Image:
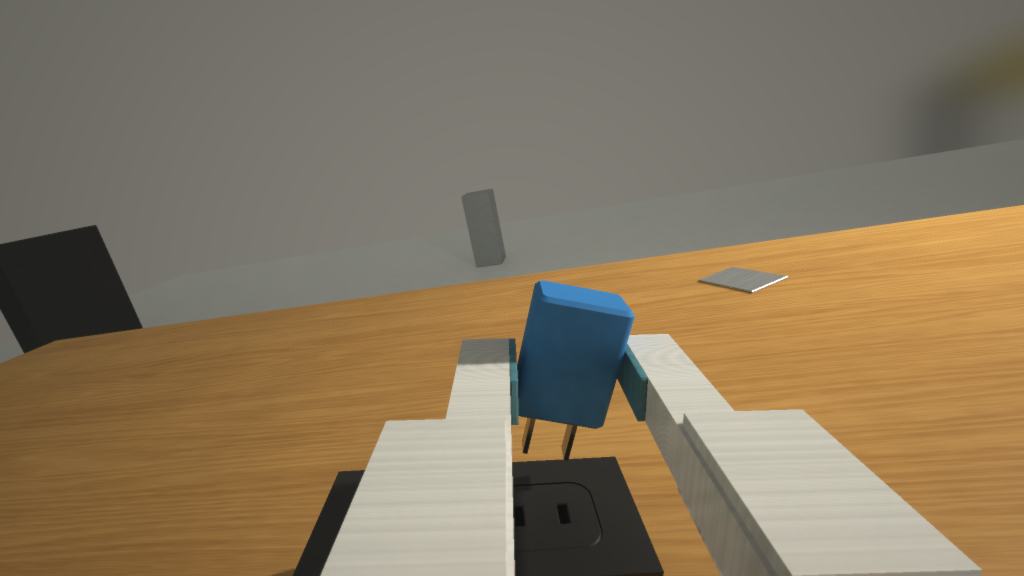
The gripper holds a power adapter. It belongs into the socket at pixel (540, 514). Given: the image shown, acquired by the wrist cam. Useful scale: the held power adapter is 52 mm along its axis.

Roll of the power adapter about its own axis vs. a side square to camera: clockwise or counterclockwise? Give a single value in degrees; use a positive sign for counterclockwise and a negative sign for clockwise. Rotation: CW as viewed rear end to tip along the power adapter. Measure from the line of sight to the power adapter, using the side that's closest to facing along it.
12.9

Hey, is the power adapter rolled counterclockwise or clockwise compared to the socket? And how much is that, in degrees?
2.3° clockwise

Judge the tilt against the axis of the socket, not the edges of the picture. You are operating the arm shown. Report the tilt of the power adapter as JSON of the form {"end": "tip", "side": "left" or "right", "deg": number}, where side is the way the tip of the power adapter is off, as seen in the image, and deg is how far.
{"end": "tip", "side": "left", "deg": 12.3}

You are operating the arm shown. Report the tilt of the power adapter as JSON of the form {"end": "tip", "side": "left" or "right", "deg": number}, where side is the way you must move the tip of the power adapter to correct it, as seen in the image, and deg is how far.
{"end": "tip", "side": "right", "deg": 12.3}

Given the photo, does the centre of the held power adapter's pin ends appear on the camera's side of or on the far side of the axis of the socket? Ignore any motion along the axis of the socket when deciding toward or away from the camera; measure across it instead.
far side
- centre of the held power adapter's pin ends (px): (544, 451)
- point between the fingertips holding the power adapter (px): (565, 355)

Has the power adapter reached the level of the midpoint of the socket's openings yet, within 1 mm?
no
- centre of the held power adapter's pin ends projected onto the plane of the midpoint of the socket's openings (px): (544, 478)
